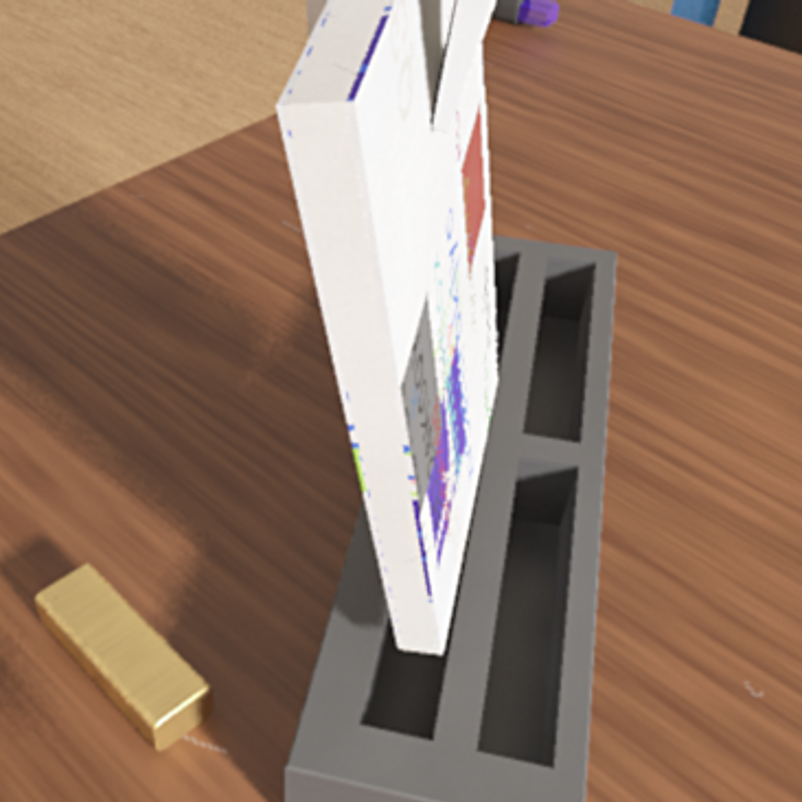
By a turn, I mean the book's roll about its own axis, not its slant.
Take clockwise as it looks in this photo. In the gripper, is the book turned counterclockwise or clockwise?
Counterclockwise
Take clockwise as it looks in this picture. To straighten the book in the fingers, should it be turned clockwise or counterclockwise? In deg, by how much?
Clockwise, 3°
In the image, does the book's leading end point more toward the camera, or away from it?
Away
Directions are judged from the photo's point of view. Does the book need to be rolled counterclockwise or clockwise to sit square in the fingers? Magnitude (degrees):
Clockwise, 3°
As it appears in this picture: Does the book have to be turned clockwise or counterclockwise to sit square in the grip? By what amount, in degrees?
Clockwise, 3°
